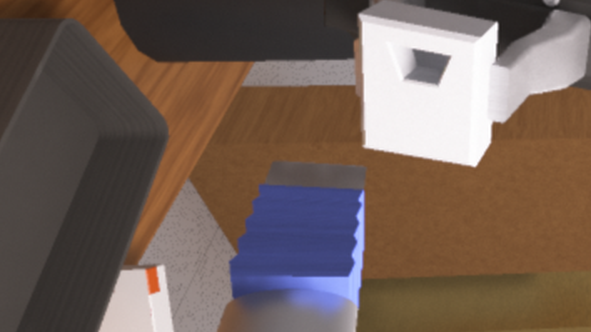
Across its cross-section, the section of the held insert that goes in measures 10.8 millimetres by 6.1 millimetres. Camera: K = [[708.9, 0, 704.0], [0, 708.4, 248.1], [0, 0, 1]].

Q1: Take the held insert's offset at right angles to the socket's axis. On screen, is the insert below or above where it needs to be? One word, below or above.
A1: above

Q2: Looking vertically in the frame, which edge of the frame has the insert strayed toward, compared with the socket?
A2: The top edge

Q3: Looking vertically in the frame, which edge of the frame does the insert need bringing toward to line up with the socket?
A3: The bottom edge

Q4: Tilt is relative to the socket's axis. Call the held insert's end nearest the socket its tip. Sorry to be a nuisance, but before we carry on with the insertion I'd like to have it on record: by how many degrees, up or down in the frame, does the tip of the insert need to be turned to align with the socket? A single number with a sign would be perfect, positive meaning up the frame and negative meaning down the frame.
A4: -3°

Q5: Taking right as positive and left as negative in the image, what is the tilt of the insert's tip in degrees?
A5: -17°

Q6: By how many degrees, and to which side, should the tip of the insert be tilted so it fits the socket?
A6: 17° to the right

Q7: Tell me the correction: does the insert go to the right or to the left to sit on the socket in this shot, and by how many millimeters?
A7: To the left, 7.3 millimeters

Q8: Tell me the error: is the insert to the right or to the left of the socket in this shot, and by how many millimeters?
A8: To the right, 7.3 millimeters
